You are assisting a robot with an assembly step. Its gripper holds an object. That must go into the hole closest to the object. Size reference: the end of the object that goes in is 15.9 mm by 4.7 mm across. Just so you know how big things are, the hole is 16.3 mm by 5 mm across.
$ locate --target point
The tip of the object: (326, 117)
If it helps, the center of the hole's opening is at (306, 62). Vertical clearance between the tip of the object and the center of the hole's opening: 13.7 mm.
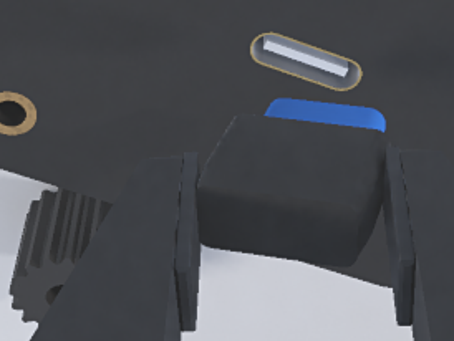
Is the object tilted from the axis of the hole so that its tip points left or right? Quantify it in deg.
16° right

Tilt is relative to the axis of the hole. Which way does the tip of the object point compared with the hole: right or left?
Right

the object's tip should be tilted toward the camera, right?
yes

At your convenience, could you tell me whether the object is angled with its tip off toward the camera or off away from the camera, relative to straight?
Away

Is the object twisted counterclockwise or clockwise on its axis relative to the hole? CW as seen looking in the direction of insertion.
counterclockwise

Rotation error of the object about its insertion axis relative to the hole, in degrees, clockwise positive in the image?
-25
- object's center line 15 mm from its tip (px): (299, 175)
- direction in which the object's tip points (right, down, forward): [0.26, -0.39, 0.88]
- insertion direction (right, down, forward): [-0.02, -0.53, 0.85]
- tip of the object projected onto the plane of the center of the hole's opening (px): (321, 60)
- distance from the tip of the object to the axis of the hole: 2.1 mm
